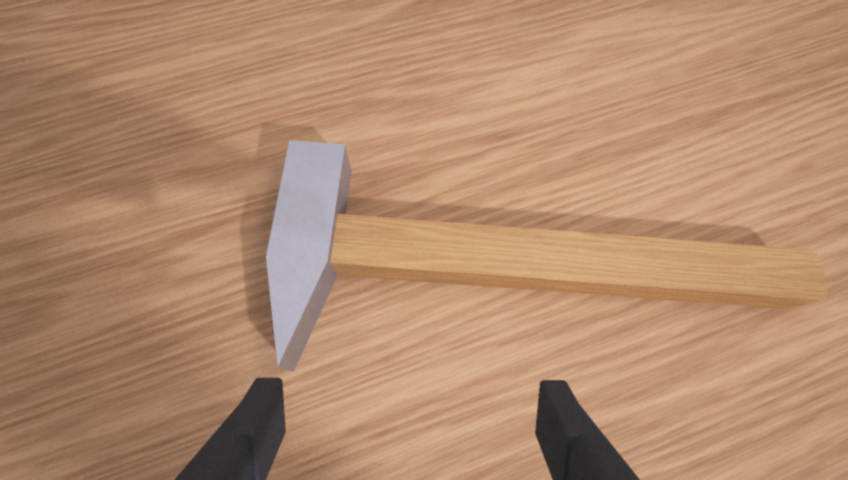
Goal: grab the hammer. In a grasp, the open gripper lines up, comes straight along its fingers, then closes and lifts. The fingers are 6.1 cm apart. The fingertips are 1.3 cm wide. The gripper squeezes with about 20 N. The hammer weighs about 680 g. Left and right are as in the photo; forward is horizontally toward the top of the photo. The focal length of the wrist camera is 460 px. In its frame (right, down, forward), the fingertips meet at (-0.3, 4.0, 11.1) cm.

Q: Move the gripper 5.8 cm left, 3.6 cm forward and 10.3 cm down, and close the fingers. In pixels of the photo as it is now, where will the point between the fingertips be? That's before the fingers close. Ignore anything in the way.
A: (289, 328)

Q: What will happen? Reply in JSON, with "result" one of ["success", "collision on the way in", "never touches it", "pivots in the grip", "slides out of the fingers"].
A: {"result": "pivots in the grip"}

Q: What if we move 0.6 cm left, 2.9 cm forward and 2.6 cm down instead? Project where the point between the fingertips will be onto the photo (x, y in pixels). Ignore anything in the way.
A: (394, 308)

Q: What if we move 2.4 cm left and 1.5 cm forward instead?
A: (316, 345)

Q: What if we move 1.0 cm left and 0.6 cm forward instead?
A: (372, 380)

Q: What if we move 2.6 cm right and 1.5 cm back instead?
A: (525, 477)

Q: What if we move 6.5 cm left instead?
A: (137, 406)

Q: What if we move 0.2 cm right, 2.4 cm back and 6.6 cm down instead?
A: (415, 479)

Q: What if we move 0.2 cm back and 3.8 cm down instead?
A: (411, 414)
